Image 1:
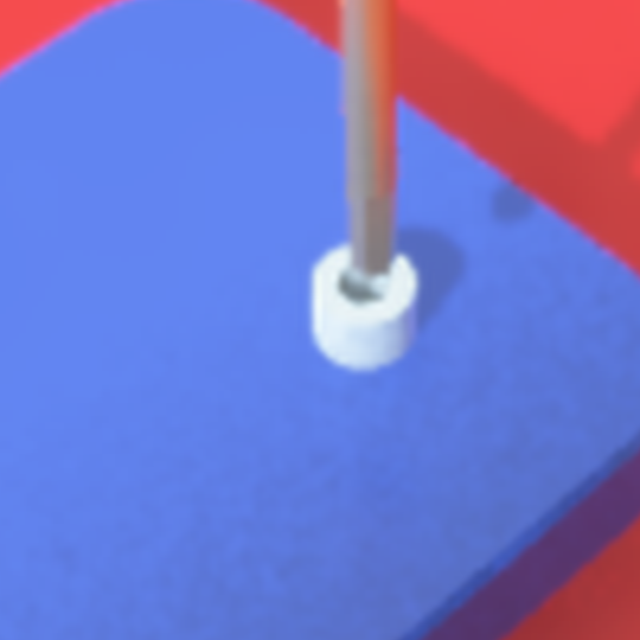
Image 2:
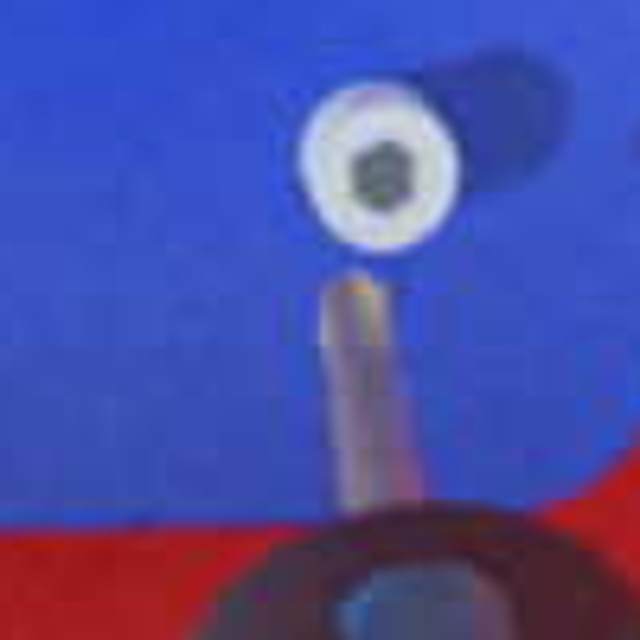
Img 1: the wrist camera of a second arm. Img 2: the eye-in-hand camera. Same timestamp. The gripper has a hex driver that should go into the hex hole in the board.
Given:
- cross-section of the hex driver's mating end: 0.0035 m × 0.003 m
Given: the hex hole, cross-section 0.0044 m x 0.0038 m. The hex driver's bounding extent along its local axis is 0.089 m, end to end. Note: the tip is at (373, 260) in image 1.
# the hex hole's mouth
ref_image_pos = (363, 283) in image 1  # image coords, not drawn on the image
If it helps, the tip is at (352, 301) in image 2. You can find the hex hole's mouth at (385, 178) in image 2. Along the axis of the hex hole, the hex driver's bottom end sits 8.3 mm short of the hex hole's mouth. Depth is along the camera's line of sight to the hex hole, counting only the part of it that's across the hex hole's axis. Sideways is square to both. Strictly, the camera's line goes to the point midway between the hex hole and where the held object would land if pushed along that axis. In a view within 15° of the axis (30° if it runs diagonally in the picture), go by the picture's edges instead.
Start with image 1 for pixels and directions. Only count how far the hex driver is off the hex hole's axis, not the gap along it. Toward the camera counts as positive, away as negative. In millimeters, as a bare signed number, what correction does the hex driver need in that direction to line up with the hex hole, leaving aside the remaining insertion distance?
-4.7
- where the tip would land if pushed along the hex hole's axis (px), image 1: (375, 334)
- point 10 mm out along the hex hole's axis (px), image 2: (413, 232)
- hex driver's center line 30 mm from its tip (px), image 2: (395, 577)
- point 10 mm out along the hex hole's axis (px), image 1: (360, 193)
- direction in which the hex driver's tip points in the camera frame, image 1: [-0.05, 0.54, 0.84]
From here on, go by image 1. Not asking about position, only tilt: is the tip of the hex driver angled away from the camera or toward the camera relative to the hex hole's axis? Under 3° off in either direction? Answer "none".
away
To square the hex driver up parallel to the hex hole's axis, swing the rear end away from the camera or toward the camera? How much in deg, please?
away, 6°
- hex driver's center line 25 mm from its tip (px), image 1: (369, 37)
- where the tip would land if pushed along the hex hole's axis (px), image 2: (331, 253)
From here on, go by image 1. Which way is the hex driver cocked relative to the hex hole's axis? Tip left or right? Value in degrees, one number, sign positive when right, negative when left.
0
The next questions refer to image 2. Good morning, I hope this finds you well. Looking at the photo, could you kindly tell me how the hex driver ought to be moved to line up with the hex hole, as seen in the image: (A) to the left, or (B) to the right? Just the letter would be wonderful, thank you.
B
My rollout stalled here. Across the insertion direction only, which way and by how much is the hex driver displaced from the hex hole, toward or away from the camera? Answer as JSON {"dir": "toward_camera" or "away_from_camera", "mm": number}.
{"dir": "away_from_camera", "mm": 2.3}
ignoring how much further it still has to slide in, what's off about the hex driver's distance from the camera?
it's too far
